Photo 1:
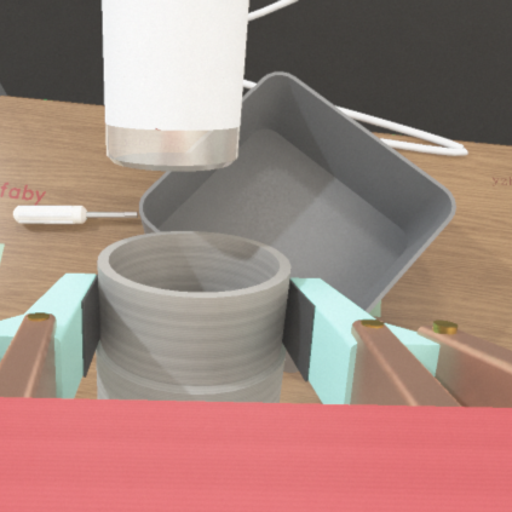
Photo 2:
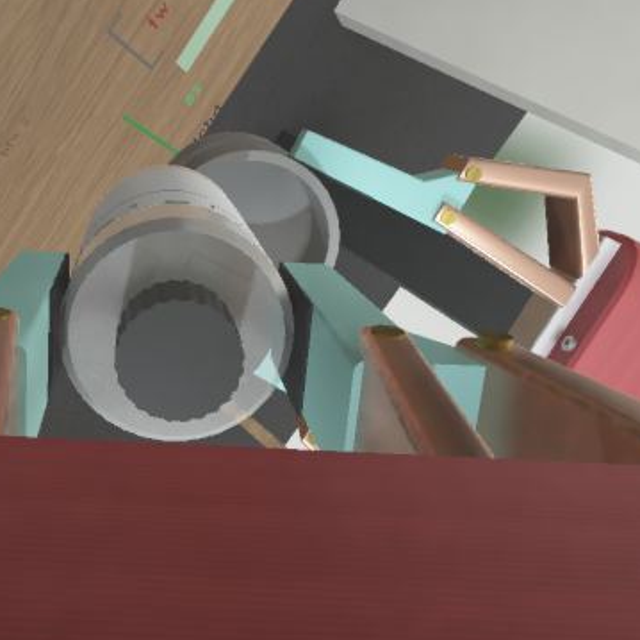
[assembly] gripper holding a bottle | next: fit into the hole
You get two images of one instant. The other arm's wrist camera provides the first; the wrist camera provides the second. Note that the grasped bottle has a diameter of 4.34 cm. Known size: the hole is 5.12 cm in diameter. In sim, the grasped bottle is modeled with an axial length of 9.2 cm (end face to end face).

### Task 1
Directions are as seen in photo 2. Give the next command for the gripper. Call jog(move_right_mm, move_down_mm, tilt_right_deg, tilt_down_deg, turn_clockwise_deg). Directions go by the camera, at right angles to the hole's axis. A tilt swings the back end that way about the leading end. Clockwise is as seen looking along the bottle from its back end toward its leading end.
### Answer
jog(28.0, 5.9, 0, 0, 0)
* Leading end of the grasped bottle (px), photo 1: (171, 160)
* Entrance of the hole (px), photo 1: (193, 258)
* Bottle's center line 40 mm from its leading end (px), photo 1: (174, 27)
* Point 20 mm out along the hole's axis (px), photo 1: (196, 193)
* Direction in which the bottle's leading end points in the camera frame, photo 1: [-0.02, 0.92, 0.38]
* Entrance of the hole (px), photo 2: (249, 240)
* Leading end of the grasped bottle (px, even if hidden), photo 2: (163, 239)
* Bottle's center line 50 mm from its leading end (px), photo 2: (170, 289)
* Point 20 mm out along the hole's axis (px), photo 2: (258, 255)
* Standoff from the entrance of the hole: 24.6 mm
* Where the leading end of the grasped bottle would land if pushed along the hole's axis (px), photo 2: (161, 222)
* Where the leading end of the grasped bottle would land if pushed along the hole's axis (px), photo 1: (170, 231)
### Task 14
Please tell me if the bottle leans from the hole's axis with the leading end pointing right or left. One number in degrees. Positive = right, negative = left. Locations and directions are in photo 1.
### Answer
0.0
